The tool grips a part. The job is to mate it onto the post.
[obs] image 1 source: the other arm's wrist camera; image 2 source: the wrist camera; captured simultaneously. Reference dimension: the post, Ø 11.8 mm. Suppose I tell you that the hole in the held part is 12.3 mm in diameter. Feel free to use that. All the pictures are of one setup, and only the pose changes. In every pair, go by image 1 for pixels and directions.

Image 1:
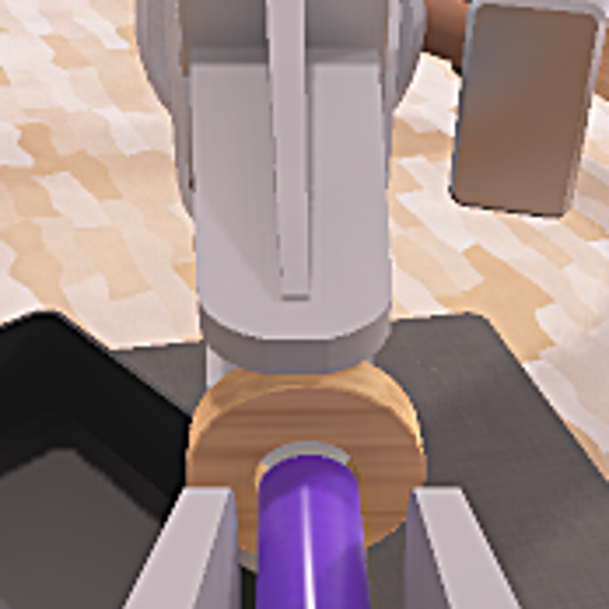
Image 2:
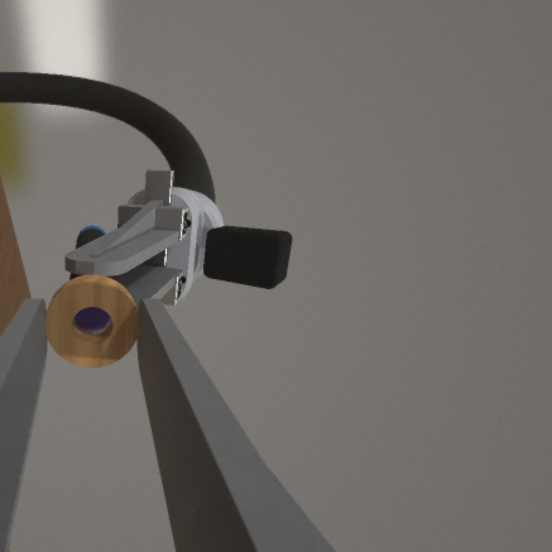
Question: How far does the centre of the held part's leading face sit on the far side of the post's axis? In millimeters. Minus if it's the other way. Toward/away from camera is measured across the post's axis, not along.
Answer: 0.0

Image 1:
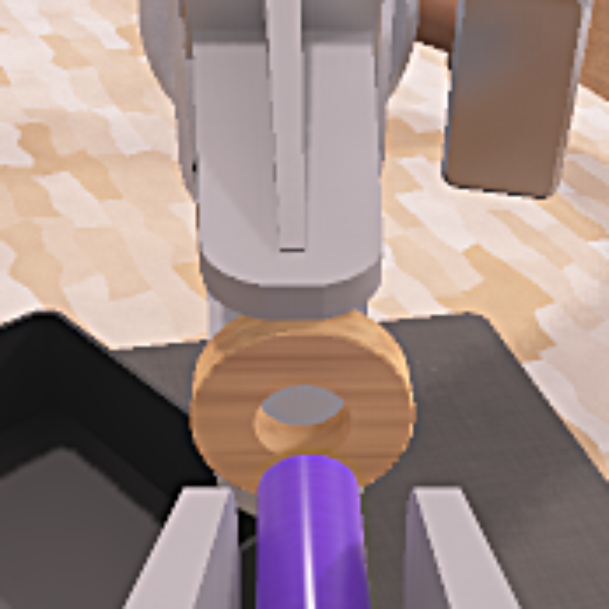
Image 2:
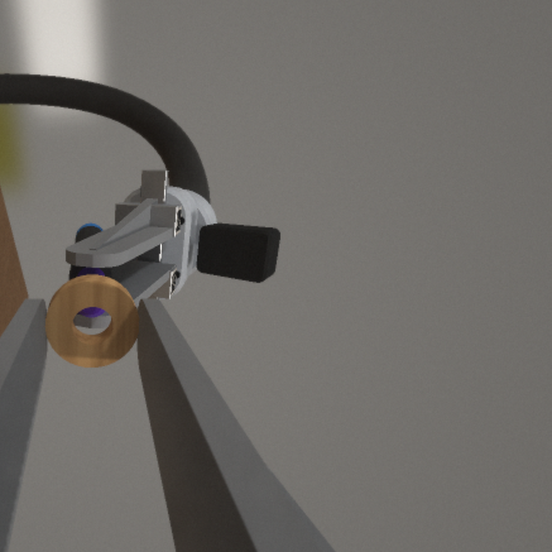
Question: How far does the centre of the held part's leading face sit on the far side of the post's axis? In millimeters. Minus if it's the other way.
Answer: -0.1

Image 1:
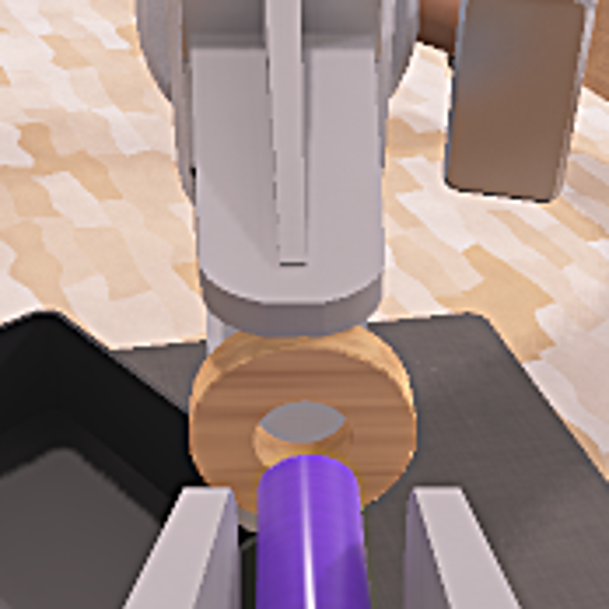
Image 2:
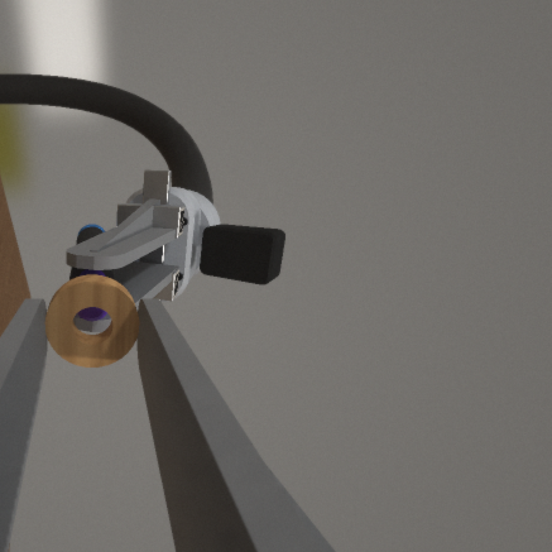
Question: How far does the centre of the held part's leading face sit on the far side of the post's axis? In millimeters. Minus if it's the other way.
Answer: 0.0

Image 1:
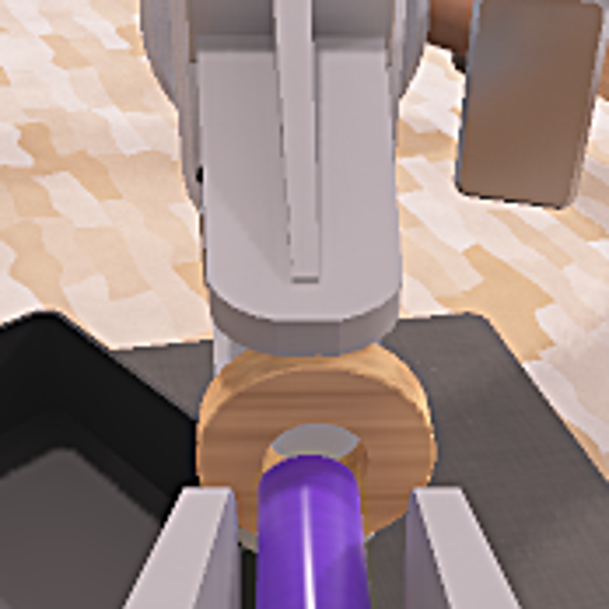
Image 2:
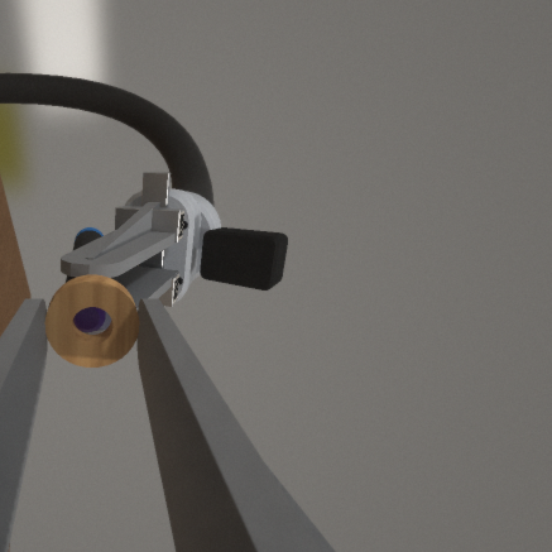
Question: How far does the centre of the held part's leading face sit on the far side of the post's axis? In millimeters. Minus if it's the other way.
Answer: -1.5

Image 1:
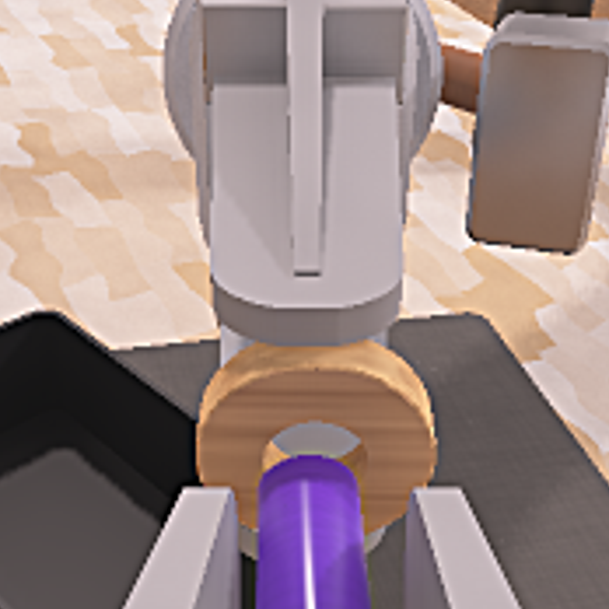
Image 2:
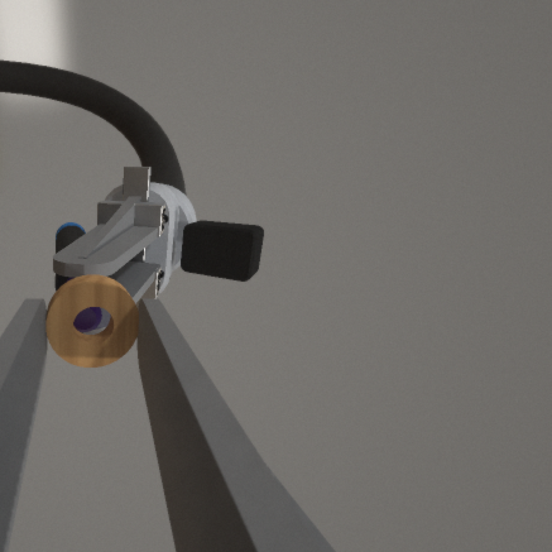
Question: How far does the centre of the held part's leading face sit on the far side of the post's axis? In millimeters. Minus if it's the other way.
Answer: -2.0
